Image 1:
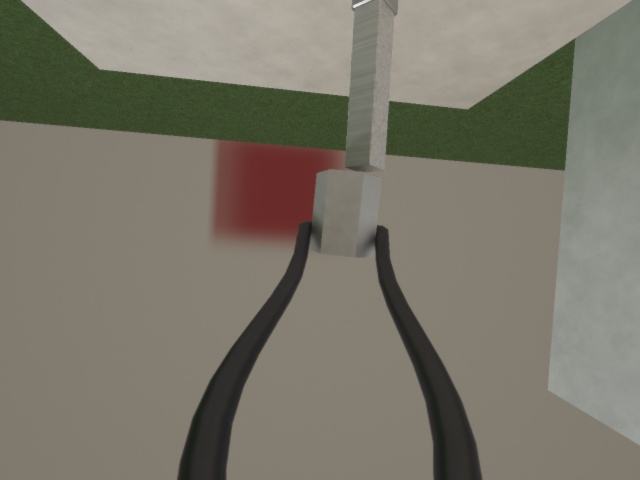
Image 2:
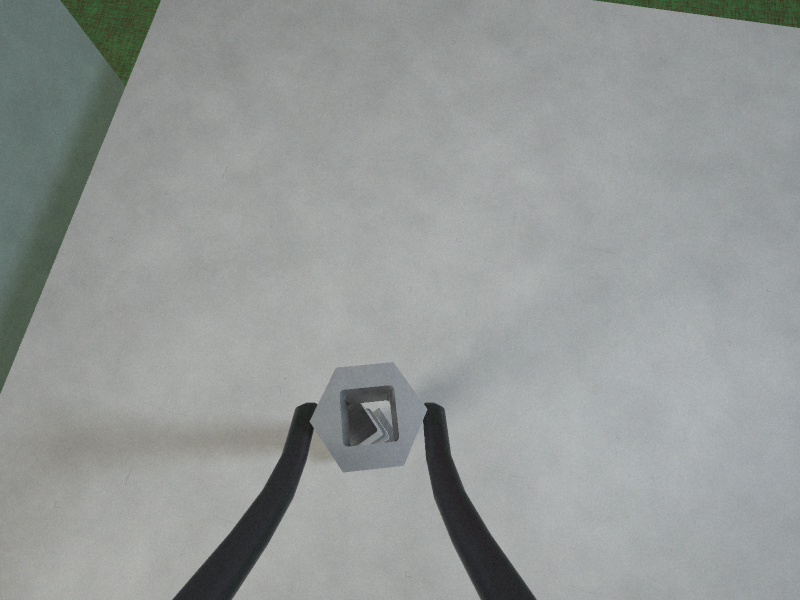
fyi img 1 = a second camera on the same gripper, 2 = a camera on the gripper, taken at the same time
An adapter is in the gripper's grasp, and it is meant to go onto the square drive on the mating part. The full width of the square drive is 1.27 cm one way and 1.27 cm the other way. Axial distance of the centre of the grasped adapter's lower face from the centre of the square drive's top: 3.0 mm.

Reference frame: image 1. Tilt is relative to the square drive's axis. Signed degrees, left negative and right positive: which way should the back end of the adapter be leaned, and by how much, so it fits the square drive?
+2°
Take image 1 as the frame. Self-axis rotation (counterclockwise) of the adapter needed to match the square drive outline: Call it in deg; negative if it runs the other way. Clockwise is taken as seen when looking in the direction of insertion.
29
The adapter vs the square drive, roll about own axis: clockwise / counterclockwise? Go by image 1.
Clockwise
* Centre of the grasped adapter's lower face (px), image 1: [348, 175]
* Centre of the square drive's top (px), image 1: [364, 169]
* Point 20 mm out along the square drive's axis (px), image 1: [361, 216]
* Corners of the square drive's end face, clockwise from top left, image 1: [343, 167], [370, 164], [385, 170], [359, 172]
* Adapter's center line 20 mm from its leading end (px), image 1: [344, 222]
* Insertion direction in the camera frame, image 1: [0.06, -1.00, -0.03]
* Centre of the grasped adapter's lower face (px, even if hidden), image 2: [370, 424]
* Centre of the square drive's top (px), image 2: [349, 425]
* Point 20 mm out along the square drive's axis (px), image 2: [342, 422]
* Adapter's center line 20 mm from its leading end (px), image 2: [369, 419]
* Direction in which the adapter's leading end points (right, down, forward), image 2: [-0.04, 0.30, 0.95]
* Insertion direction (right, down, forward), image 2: [0.00, 0.28, 0.96]
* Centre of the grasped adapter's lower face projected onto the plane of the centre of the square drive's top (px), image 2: [371, 424]
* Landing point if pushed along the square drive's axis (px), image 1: [349, 168]
